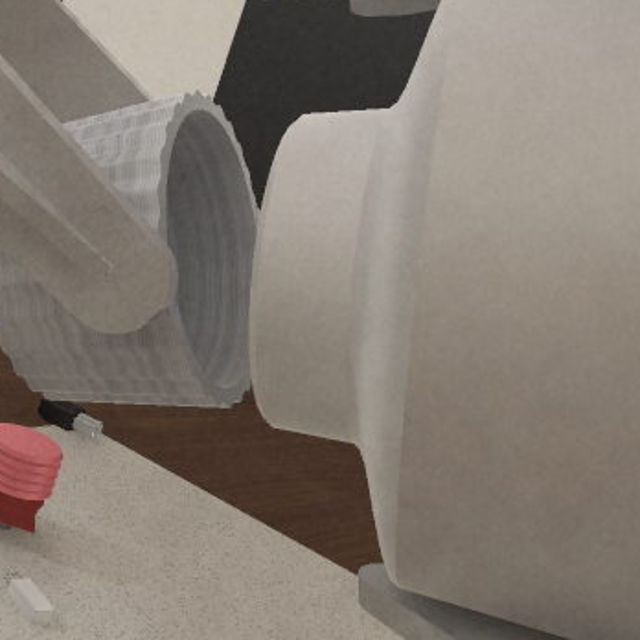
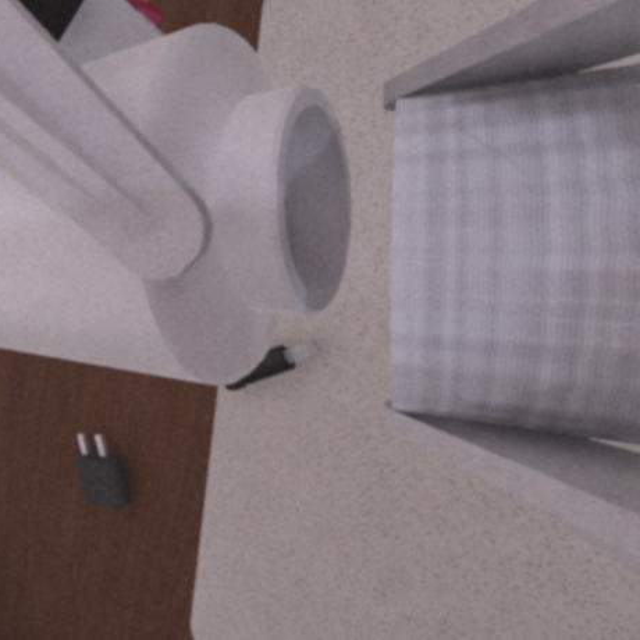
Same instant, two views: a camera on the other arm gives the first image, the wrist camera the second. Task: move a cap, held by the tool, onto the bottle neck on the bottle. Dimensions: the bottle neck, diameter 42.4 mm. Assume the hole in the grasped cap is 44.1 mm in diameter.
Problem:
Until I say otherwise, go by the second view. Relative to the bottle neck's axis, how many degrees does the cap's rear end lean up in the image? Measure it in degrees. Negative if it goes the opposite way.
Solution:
-1
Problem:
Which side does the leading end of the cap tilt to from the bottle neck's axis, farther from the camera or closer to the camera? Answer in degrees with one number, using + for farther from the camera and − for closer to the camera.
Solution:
-10
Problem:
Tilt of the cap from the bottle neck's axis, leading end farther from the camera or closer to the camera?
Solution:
Closer
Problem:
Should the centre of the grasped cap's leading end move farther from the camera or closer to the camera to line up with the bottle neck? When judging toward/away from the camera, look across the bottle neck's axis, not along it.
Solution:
Farther
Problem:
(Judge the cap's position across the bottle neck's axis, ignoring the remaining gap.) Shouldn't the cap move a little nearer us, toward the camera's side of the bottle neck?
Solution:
No
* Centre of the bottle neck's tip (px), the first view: (289, 272)
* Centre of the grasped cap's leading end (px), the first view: (219, 247)
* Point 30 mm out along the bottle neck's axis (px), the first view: (78, 259)
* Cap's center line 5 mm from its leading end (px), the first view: (186, 251)
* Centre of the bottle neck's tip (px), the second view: (318, 200)
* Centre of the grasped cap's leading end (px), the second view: (395, 255)
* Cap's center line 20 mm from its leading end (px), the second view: (577, 254)
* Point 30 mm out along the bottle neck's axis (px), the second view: (563, 181)
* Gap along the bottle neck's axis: 11.5 mm
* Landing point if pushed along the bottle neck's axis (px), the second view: (315, 255)
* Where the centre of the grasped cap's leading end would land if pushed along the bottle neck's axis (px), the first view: (305, 251)
